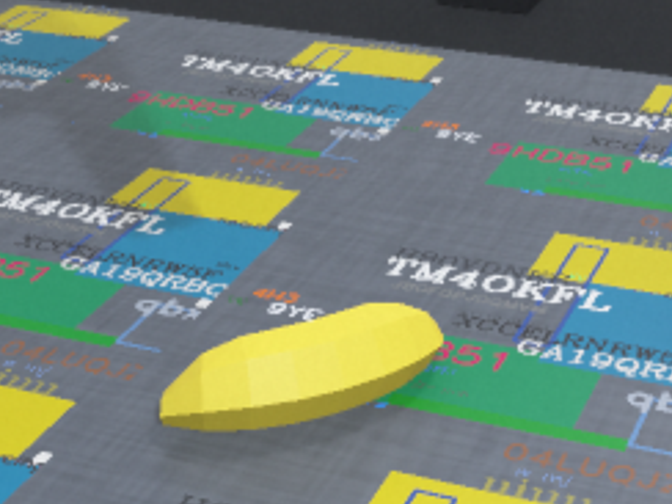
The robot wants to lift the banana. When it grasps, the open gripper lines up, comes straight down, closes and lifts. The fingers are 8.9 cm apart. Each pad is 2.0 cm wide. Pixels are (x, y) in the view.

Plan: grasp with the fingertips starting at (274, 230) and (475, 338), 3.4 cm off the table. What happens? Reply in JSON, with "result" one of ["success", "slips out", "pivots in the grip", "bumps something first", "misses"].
{"result": "misses"}
